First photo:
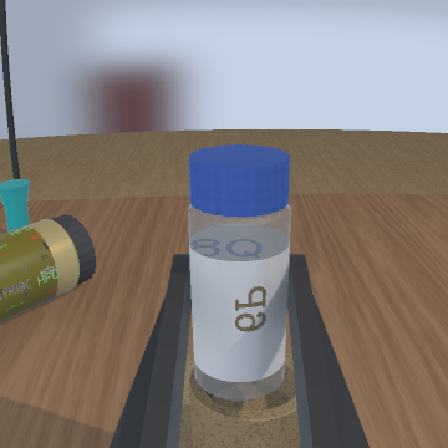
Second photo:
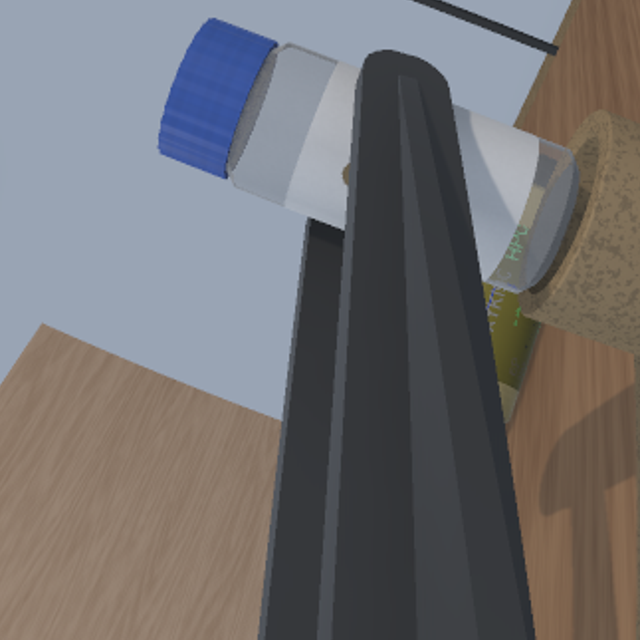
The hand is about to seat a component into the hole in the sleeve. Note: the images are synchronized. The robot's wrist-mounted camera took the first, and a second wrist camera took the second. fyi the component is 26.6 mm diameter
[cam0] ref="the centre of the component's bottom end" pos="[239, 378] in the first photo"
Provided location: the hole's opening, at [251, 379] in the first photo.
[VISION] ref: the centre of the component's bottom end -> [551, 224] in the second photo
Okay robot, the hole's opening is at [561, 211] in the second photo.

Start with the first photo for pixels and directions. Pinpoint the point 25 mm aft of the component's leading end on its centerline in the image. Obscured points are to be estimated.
[239, 305]

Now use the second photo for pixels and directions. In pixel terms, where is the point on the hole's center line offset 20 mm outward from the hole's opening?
[453, 170]

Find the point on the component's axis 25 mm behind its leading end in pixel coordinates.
[418, 174]

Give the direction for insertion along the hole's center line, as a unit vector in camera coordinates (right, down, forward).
[0.93, 0.36, 0.01]

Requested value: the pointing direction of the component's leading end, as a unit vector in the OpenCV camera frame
[0.93, 0.36, 0.01]

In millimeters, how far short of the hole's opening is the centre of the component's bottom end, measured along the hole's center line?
0.1 mm

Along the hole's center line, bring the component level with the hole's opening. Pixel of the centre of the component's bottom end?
[552, 225]

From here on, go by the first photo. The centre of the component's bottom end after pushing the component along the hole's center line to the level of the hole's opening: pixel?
[239, 378]
